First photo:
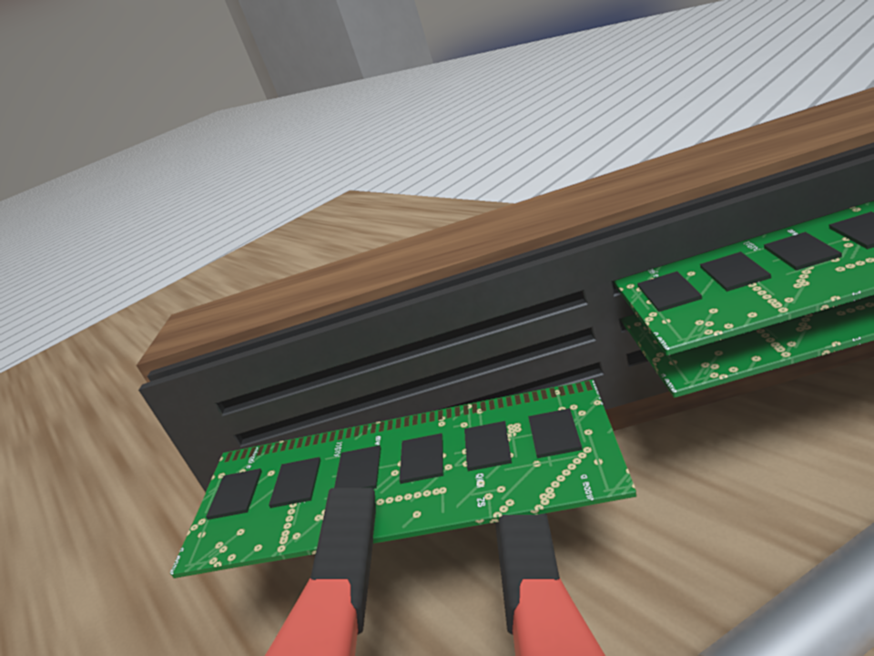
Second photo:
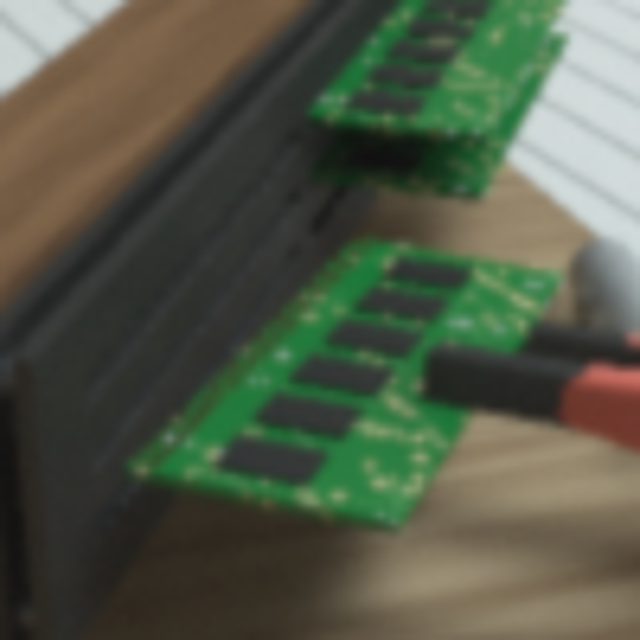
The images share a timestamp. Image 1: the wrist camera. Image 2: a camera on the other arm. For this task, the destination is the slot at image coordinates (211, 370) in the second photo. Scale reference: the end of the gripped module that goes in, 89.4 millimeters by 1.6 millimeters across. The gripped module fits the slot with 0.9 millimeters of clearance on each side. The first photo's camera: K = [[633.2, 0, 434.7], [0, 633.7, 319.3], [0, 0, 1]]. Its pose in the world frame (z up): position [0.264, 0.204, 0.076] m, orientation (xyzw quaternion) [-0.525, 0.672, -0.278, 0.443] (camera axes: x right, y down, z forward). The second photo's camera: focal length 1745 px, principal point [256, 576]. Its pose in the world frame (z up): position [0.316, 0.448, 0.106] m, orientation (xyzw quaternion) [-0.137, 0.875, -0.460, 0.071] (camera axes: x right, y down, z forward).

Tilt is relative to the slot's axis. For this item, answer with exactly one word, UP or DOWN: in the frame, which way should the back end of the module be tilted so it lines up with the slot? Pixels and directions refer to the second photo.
UP

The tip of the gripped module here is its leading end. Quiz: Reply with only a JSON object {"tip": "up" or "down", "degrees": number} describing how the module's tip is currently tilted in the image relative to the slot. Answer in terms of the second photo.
{"tip": "up", "degrees": 2}

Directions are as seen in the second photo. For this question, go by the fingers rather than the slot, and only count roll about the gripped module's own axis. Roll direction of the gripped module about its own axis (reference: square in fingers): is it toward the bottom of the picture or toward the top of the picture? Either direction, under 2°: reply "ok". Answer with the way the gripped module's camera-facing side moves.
Down

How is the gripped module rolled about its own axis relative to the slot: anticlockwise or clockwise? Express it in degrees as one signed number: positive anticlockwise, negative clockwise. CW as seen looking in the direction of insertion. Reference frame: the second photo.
-4

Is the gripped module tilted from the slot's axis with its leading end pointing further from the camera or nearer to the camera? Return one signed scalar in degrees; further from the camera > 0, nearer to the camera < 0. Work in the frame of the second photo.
3

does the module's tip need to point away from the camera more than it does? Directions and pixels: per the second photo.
no

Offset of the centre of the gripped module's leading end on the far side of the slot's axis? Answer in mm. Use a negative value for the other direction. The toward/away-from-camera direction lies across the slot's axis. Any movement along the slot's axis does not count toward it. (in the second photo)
-6.3

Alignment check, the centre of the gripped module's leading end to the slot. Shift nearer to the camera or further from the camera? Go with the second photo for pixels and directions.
Further

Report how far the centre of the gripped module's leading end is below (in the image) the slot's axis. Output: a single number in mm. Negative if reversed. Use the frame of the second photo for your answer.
-5.2
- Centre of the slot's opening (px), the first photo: [423, 420]
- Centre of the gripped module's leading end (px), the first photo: [402, 419]
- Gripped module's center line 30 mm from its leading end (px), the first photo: [395, 515]
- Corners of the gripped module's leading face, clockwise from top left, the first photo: [232, 450], [583, 380], [583, 386], [234, 455]
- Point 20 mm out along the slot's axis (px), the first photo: [427, 474]
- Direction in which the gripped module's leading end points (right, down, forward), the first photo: [0.00, -0.48, 0.88]
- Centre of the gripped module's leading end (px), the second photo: [255, 340]
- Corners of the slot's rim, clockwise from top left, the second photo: [297, 242], [297, 260], [99, 537], [98, 515]
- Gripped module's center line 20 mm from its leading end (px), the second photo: [387, 364]
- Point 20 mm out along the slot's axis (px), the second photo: [340, 390]
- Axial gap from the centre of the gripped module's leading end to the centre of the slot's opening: 7.8 mm
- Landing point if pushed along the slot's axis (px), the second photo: [204, 333]
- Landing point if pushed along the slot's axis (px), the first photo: [402, 400]

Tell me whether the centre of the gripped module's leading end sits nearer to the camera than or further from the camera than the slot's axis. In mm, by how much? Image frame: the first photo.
Nearer, 6.4 mm
